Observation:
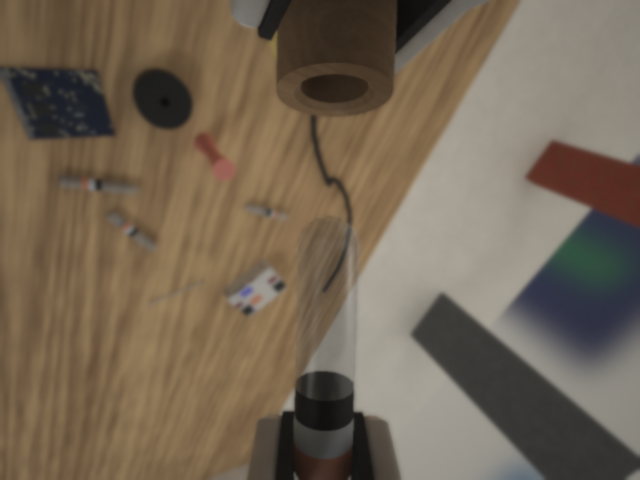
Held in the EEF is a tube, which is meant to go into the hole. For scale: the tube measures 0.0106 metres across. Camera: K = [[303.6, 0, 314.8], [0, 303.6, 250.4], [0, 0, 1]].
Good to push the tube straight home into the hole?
Yes. It's lined up and straight, so slide it straight in.
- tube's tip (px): [329, 216]
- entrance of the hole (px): [334, 95]
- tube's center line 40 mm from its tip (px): [323, 438]
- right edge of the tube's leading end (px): [335, 216]
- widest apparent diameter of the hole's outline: 68 px
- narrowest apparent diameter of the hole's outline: 31 px
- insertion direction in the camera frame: [0.03, -1.00, -0.06]
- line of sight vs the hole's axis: 66 degrees
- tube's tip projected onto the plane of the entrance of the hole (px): [332, 94]
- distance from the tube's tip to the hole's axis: 0 mm
